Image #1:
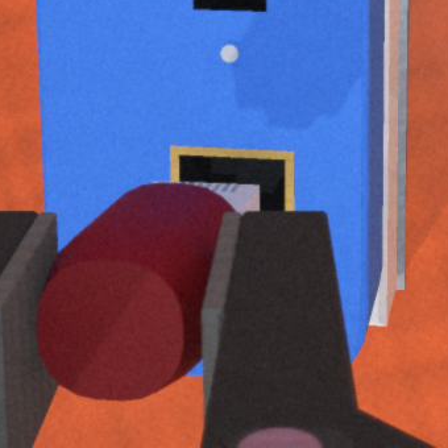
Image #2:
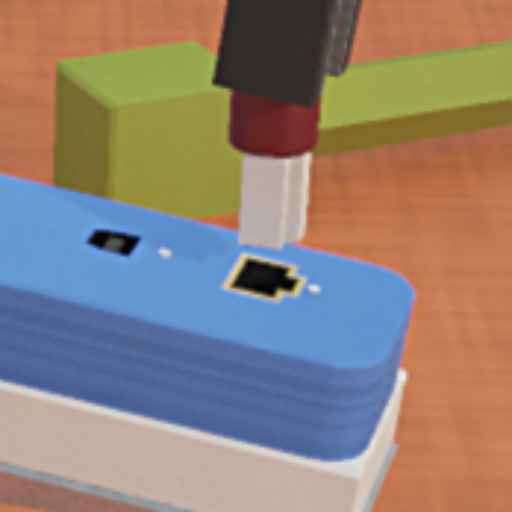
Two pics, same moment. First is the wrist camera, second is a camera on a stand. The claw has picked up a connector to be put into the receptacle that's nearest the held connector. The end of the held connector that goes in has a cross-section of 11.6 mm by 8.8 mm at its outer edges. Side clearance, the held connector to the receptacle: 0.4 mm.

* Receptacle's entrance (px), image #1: [232, 187]
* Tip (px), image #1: [206, 212]
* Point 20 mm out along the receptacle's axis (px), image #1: [186, 256]
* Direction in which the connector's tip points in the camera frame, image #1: [0.11, -0.06, 0.99]
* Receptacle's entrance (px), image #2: [260, 277]
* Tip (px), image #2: [267, 234]
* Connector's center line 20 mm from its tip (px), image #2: [275, 112]
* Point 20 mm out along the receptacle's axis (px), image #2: [281, 161]
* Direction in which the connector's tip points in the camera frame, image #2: [-0.04, 0.87, 0.50]
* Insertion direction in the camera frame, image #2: [-0.14, 0.82, 0.55]
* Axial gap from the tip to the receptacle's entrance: 7.9 mm
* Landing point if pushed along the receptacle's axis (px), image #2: [259, 280]
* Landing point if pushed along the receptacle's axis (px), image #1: [223, 187]
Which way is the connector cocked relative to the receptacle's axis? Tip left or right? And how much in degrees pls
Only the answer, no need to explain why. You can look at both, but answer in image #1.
Left, 2.2 degrees
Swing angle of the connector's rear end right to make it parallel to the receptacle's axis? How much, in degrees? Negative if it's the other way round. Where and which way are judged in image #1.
-2.2
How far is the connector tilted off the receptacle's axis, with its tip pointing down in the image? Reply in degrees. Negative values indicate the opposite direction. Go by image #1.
6.5
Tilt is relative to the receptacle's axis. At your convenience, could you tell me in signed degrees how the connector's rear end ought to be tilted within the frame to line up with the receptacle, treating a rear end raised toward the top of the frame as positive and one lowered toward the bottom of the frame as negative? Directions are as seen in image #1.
-6.5°
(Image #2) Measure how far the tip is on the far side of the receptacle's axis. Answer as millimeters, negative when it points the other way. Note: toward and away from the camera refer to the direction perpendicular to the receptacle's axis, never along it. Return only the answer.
-1.0
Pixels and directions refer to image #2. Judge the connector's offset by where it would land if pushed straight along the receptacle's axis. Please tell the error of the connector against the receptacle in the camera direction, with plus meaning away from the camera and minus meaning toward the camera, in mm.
-1.0 mm
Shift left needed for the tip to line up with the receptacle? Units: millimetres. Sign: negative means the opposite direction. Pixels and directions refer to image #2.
-0.1
